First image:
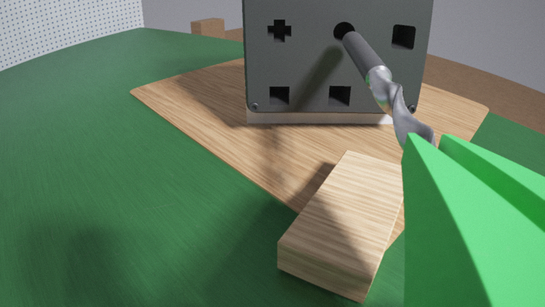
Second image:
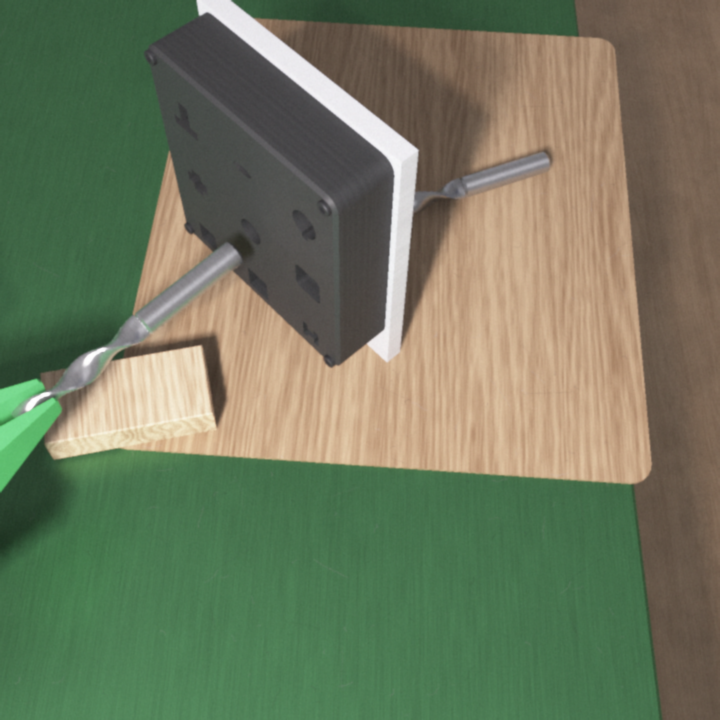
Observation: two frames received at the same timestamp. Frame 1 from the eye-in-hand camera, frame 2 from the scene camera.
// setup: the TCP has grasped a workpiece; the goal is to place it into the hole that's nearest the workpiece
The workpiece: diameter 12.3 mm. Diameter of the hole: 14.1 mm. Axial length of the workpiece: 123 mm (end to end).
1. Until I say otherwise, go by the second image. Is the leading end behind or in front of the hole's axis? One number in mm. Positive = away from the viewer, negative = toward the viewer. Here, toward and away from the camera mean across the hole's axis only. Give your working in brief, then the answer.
The second image: leading end at (236, 251), hole at (250, 231)
The first image: leading end at (351, 40), hole at (344, 32)
Let g be the gap along the axis, d the offset away from the second image's camera, and s the offset downward in the second image
s ≈ 3.4 mm
In the second image it looks 10.9 mm out along the axis: 0.94 g + 0.34 d = 10.9
In the first image it looks 0.8 mm across the axis (down is positive): 1.0 d - 0.06 s = 0.8
Solving: g = 11.2 mm, d = 1.0 mm
=> 1.0
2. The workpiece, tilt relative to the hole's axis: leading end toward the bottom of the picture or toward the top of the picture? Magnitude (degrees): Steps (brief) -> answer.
Leading end at (236, 251)
50 mm back along its center line: (151, 317)
If it were straight, that would be at (149, 312)
The difference has a component of 5.9 px toward the bottom of the picture
At about 2.25 px/mm, that's 5.9 / 2.25 = 2.6 mm
Its rear end leans asin(2.6 / 50) = 3° that way, so its leading end points toward the top of the picture
=> Up, 3°
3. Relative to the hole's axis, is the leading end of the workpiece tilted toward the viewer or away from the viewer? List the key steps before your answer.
If it were straight, the workpiece would be seen about 72° from end-on
It's seen about 77° from end-on
Its rear end leans 77 - 72 = 5° away from the viewer, so its leading end points toward the viewer
=> Toward
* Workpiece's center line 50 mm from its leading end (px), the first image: (376, 74)
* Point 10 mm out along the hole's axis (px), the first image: (347, 35)
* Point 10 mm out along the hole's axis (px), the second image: (234, 243)
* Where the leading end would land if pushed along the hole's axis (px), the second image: (254, 238)
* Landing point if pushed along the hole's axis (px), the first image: (347, 37)
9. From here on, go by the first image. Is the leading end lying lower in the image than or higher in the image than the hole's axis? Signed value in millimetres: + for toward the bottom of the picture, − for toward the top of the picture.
2.7
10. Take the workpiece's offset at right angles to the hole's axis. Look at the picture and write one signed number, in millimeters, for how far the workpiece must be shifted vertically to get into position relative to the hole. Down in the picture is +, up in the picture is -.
-2.7 mm
